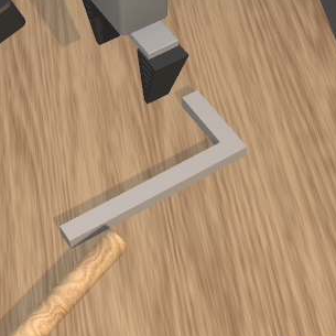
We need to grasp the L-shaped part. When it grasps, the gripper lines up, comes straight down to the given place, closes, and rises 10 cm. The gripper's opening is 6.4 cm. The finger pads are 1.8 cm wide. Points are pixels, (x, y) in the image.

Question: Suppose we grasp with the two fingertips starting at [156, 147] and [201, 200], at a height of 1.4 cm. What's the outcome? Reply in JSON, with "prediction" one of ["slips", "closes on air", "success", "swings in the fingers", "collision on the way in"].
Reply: {"prediction": "closes on air"}
